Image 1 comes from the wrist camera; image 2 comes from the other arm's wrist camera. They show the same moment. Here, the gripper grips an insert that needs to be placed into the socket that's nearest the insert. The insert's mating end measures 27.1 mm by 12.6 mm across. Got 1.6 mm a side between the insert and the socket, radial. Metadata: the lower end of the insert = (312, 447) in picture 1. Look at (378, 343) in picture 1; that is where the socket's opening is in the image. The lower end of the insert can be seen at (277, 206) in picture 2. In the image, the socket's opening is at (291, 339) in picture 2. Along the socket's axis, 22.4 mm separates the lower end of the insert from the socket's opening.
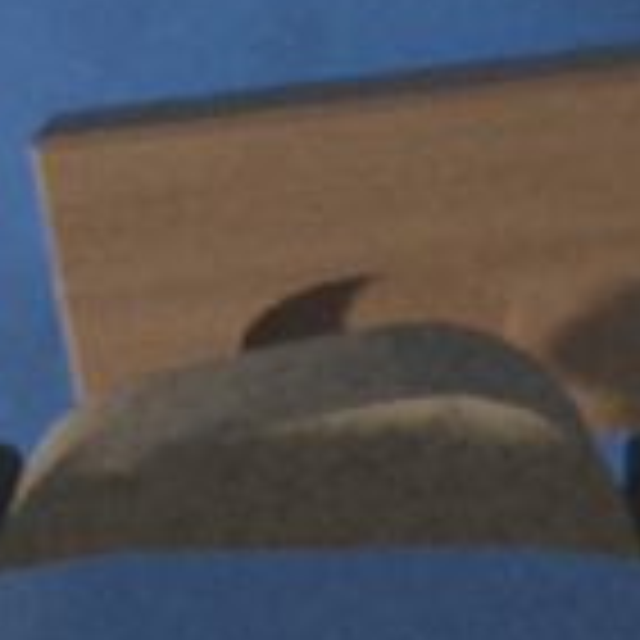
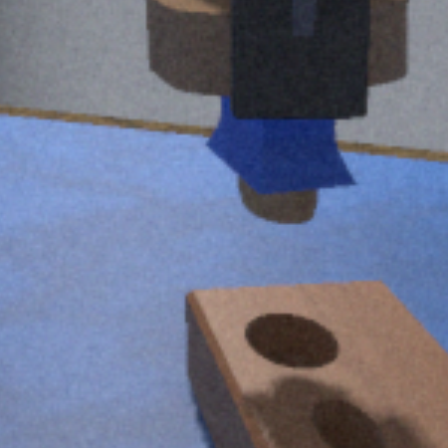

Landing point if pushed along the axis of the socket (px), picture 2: (276, 326)
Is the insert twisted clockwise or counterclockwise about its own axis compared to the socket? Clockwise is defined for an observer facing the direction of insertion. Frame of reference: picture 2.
Counterclockwise
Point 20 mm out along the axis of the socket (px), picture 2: (292, 229)
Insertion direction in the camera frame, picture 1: [0.02, -0.31, 0.95]
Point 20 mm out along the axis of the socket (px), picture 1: (389, 417)
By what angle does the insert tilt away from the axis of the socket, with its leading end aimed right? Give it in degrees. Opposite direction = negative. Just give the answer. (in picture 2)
1
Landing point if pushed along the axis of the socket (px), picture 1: (312, 361)
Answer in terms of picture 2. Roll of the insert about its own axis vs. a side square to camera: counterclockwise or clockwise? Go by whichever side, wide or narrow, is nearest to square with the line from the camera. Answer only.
Counterclockwise
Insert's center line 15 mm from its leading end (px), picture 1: (318, 529)
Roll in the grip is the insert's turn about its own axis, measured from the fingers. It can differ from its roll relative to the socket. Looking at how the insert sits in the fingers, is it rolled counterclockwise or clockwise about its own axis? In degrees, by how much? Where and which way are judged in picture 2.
Counterclockwise, 11 deg
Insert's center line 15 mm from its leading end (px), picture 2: (275, 122)
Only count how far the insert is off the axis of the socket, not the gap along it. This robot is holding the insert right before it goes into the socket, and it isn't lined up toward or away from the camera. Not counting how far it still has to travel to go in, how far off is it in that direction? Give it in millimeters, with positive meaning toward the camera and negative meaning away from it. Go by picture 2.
-6.9 mm
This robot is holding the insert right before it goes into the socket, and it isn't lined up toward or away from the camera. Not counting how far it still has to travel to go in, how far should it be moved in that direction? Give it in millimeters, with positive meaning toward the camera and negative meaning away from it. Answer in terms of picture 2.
+6.9 mm
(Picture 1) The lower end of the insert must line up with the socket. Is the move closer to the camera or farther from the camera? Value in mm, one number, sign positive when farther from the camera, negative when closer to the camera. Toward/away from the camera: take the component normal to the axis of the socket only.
-1.5
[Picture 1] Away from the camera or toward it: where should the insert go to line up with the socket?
Toward it
